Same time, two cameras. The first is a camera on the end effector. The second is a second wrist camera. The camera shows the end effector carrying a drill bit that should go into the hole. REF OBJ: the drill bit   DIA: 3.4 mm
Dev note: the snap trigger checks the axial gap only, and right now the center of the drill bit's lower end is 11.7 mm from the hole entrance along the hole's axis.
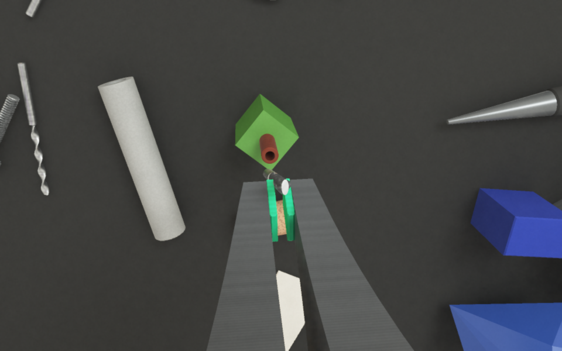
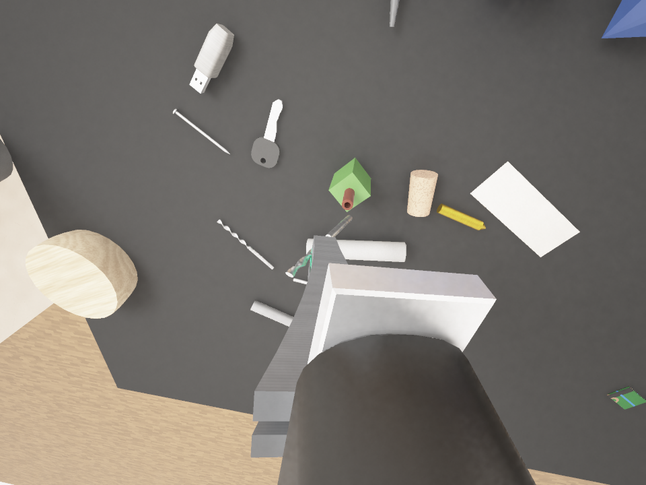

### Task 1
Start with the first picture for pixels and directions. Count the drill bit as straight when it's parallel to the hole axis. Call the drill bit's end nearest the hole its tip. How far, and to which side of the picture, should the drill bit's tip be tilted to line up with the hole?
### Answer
3° to the right
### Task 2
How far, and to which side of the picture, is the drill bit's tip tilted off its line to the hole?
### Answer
3° to the left
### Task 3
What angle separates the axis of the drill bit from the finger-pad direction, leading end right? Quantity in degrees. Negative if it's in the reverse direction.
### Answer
-2
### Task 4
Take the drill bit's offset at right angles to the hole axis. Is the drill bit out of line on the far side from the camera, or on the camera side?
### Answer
On the far side from the camera, 2.2 mm.
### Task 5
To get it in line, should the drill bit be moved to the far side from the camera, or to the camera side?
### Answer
To the camera side, 2.2 mm.
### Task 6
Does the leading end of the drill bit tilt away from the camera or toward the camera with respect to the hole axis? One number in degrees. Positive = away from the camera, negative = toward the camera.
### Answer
17
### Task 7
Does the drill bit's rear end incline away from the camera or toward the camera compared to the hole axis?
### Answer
Toward
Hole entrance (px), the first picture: (270, 155)
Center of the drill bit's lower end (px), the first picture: (267, 173)
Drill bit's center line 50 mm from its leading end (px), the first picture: (280, 183)
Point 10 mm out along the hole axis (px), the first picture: (271, 165)
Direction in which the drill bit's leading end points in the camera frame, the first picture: [-0.09, -0.05, 0.99]
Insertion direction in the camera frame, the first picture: [-0.08, -0.36, 0.93]
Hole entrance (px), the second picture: (347, 205)
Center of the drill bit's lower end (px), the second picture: (349, 217)
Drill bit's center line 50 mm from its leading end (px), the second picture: (304, 260)
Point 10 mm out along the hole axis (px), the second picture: (346, 212)
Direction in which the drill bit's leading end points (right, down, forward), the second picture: [0.43, -0.41, 0.81]
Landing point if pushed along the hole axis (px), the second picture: (350, 208)
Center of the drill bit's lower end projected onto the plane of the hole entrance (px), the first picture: (266, 162)
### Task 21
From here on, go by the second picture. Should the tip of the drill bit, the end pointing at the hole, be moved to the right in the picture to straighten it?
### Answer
No
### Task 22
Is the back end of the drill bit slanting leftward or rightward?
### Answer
It slants leftward.
